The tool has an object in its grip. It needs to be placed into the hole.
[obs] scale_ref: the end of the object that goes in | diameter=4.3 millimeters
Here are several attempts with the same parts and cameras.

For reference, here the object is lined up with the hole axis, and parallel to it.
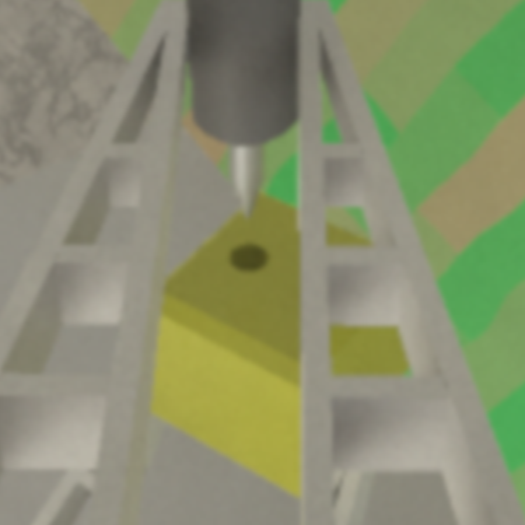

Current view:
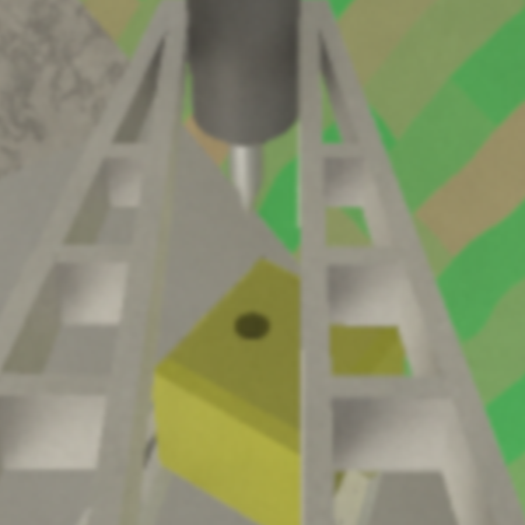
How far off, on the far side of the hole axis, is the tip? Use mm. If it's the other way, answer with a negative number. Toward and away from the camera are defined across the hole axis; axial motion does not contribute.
-3
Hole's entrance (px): (252, 326)
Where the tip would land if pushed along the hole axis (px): (251, 344)
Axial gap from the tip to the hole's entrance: 24 mm

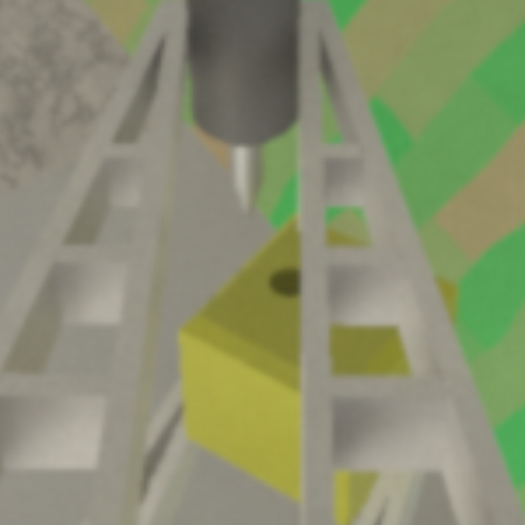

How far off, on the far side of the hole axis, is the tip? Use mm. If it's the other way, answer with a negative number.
4
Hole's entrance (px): (289, 282)
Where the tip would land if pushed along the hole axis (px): (249, 262)
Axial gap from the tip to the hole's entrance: 8 mm

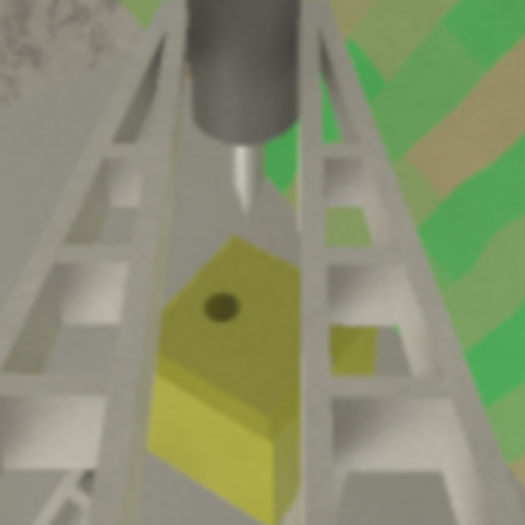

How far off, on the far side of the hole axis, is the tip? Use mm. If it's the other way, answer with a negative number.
-4
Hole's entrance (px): (222, 307)
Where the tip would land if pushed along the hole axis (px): (251, 327)
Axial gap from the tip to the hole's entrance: 21 mm

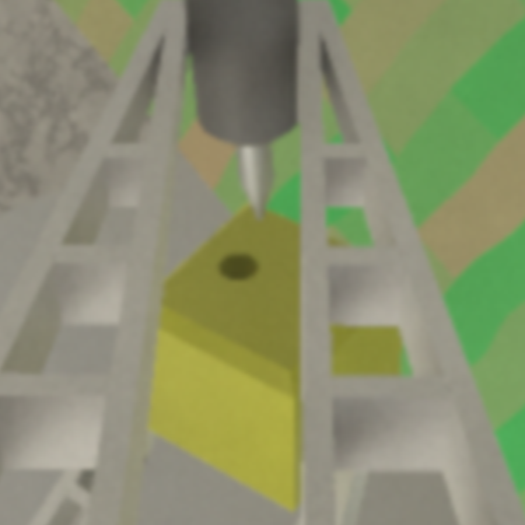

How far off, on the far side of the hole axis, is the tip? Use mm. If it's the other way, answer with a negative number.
0
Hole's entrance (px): (238, 266)
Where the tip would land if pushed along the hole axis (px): (261, 264)
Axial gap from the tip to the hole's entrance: 8 mm

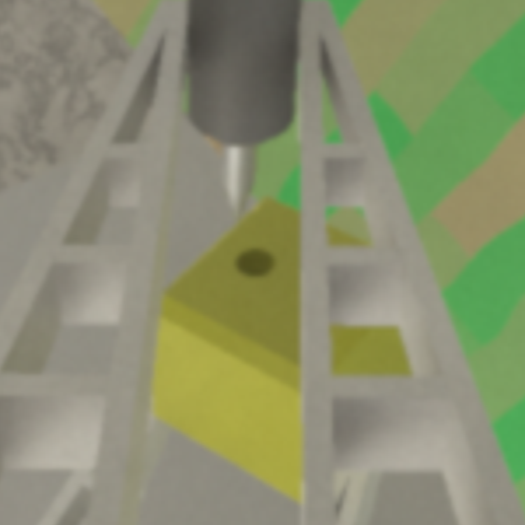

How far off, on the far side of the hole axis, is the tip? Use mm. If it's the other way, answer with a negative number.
0
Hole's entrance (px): (255, 262)
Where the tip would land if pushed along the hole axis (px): (238, 262)
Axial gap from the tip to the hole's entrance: 7 mm

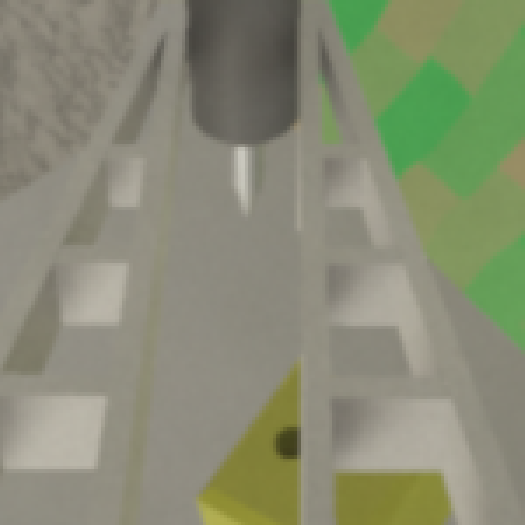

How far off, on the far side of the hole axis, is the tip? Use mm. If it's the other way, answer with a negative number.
7
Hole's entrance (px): (292, 442)
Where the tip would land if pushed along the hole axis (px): (290, 395)
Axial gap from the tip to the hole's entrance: 38 mm

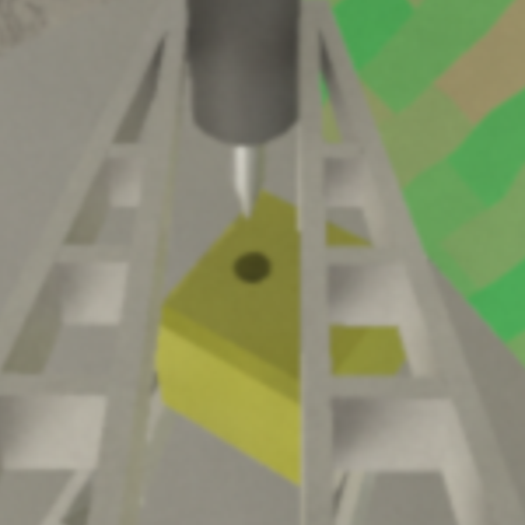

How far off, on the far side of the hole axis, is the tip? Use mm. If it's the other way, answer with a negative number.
-1
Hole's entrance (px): (252, 267)
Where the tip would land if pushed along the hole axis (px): (253, 274)
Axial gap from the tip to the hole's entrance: 12 mm
